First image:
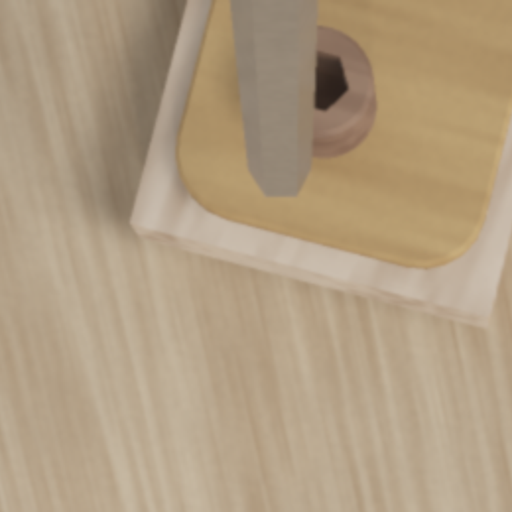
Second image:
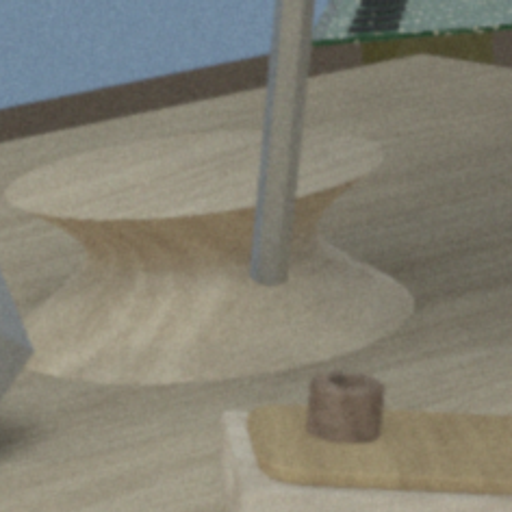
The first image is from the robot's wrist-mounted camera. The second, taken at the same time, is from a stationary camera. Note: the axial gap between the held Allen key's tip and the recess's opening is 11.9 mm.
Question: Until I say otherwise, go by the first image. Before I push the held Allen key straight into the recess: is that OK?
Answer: Not yet. Tilt the held Allen key's tail end 4.4° left and 2.5° to the far side, pivoting on its tip. Turn it 17.3° clockwise, as seen from its tail end. Shift the held Allen key 5 mm right and 10 mm to the far side. Then slide it straight in.
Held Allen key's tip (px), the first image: (279, 170)
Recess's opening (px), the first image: (317, 79)
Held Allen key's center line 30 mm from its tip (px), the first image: (275, 38)
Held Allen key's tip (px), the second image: (268, 281)
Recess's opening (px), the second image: (347, 381)
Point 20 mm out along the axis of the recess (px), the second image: (363, 217)
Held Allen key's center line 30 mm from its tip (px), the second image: (292, 29)
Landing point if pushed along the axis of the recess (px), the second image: (260, 378)
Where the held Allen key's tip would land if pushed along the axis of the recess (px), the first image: (293, 211)
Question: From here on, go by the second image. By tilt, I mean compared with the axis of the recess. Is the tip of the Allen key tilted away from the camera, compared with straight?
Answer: Yes
